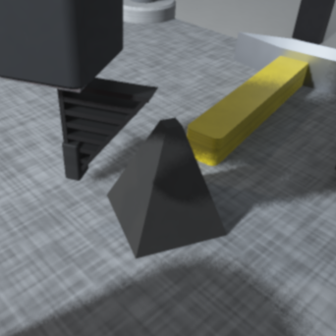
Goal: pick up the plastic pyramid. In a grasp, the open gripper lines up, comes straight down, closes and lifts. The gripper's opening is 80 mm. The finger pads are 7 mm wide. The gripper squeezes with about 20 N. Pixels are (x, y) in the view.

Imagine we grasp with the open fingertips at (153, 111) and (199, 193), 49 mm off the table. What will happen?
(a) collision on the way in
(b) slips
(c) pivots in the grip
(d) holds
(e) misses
d
